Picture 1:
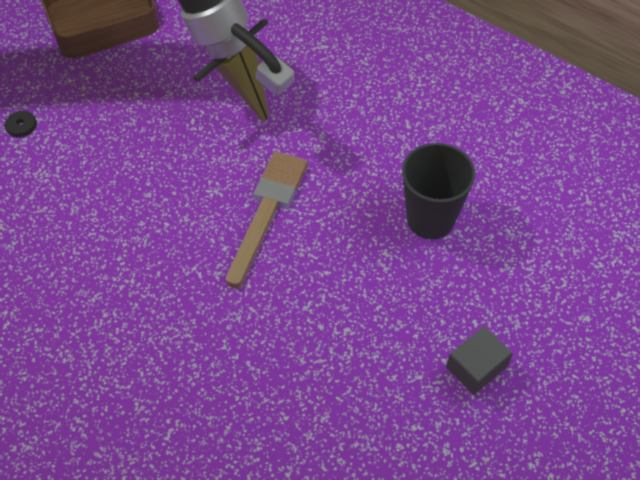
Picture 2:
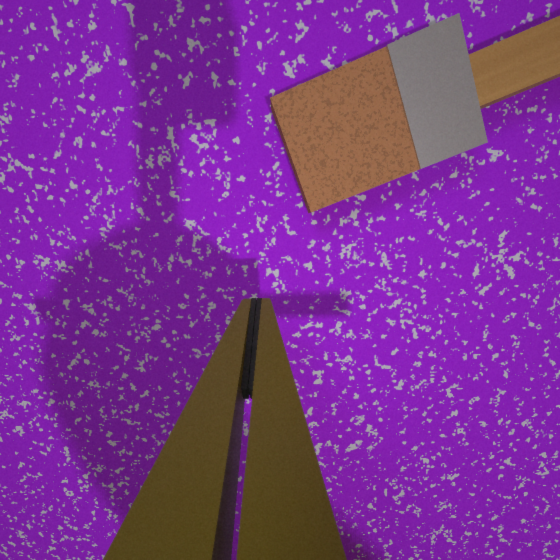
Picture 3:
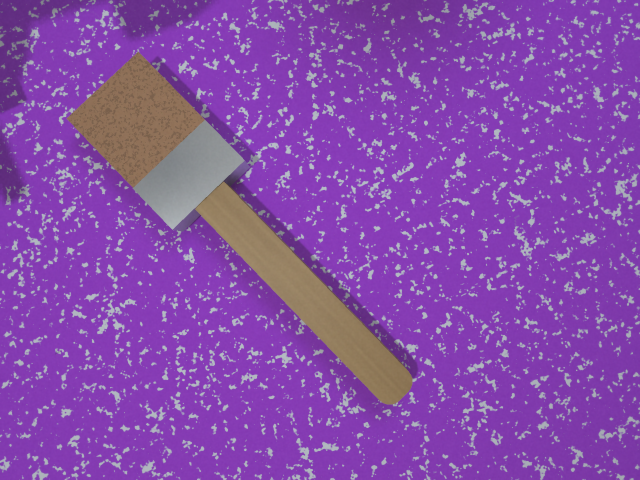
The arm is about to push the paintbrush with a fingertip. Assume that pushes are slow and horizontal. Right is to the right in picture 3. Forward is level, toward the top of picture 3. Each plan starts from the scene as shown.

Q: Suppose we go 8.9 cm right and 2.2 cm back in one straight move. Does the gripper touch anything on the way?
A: No

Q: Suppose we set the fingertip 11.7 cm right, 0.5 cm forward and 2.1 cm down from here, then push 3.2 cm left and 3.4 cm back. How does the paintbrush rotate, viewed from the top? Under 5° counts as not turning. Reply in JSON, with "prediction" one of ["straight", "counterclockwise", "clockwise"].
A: {"prediction": "counterclockwise"}

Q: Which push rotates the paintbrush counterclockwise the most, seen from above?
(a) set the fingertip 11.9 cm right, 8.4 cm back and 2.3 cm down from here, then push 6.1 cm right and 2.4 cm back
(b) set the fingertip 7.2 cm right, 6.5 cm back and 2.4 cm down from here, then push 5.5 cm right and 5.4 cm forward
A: (a)

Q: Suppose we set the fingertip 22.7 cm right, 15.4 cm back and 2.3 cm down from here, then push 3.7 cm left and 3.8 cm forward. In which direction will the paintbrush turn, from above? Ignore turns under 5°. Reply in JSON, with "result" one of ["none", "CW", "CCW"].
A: {"result": "none"}

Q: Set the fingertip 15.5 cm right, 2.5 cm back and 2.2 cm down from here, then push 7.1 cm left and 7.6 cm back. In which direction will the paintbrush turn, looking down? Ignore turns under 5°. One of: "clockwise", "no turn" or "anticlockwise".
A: clockwise

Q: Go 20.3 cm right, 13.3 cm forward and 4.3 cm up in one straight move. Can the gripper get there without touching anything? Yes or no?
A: No
